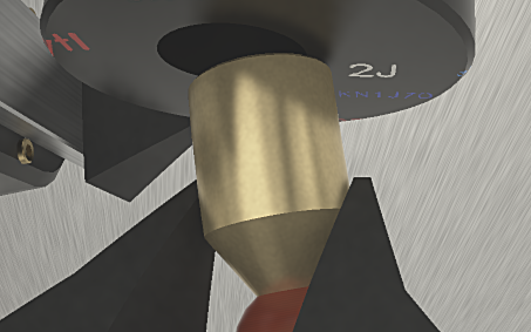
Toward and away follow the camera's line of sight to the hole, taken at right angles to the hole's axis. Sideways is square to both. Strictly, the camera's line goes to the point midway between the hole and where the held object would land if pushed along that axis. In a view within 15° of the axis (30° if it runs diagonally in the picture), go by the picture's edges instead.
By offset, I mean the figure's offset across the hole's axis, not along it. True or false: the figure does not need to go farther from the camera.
True
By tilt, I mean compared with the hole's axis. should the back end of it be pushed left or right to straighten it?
left
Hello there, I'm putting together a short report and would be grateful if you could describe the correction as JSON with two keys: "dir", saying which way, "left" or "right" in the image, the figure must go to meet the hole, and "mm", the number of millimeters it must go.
{"dir": "left", "mm": 5}
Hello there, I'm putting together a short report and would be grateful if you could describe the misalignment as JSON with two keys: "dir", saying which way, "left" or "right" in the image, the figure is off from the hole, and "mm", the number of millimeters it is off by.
{"dir": "right", "mm": 5}
